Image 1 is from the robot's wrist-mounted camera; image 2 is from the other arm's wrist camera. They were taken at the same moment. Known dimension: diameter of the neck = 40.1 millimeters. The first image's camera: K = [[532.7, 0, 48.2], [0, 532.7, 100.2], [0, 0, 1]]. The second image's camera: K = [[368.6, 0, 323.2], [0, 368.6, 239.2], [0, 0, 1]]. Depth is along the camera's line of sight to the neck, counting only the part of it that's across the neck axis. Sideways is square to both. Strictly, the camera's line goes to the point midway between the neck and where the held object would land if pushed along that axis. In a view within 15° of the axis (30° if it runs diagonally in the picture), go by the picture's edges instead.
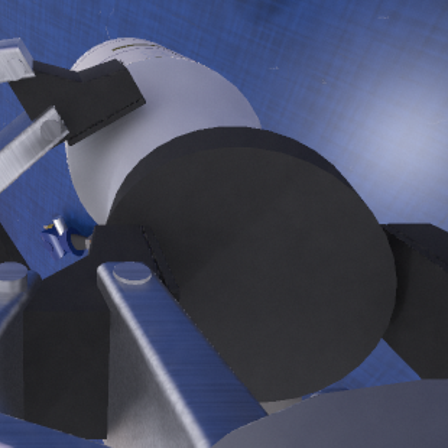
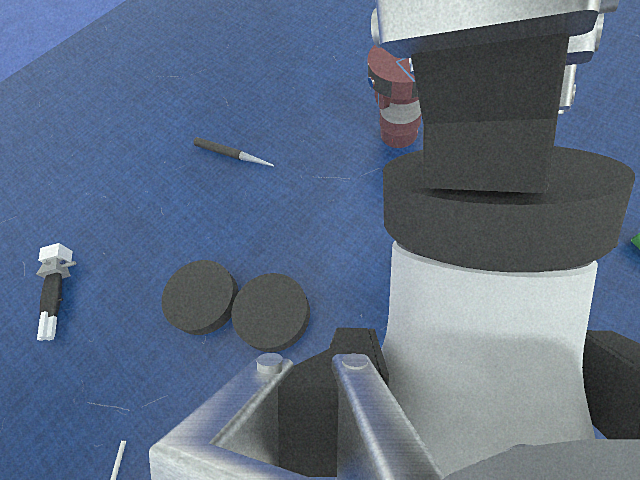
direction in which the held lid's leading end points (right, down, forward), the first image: [0.24, -0.23, 0.94]
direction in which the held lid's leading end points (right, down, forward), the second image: [0.09, 0.90, 0.43]
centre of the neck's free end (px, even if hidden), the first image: (220, 231)
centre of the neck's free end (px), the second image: (485, 246)
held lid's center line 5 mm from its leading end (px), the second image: (490, 198)
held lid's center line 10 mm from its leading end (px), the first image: (236, 275)

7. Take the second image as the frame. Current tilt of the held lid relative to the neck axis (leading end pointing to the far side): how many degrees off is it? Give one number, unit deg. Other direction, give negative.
+15

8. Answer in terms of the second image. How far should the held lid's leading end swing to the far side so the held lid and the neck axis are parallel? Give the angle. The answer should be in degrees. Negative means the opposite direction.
-15
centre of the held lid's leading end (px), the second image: (488, 220)
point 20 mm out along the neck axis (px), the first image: (263, 288)
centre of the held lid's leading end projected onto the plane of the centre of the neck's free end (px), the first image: (220, 231)
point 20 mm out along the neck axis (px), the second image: (495, 152)
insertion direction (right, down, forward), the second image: [-0.01, 0.98, 0.21]
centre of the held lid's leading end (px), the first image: (231, 245)
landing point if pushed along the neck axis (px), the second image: (485, 246)
